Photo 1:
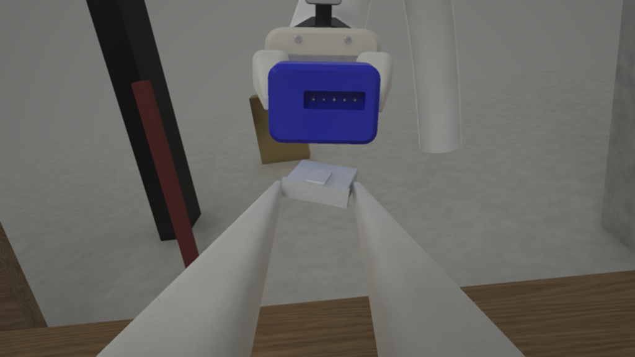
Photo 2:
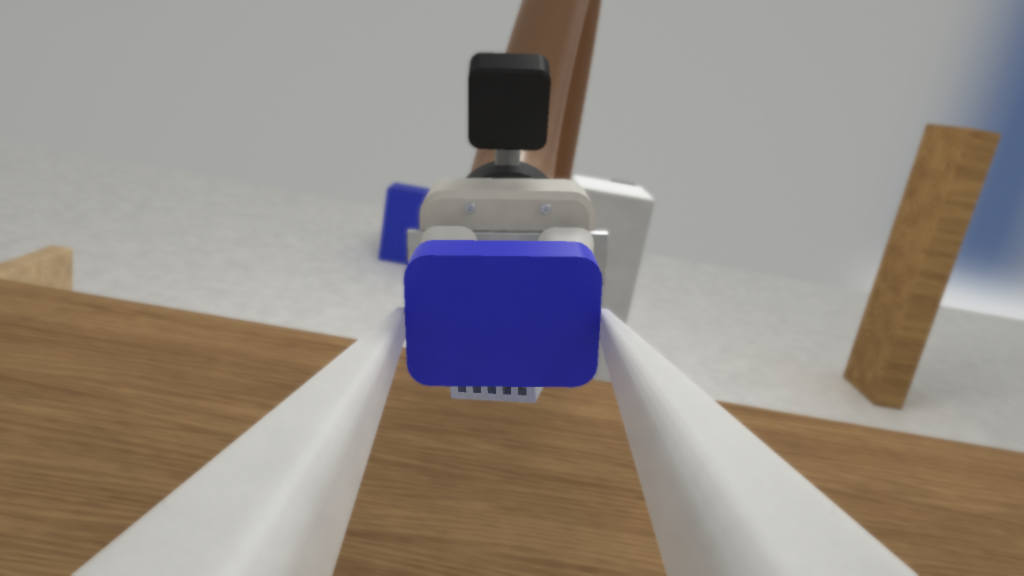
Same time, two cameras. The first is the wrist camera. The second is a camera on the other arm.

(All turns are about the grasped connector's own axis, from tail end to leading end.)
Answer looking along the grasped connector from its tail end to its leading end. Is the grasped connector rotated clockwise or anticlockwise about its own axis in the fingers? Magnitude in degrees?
clockwise, 4°

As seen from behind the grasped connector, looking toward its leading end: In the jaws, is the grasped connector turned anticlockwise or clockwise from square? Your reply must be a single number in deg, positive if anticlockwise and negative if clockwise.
-4
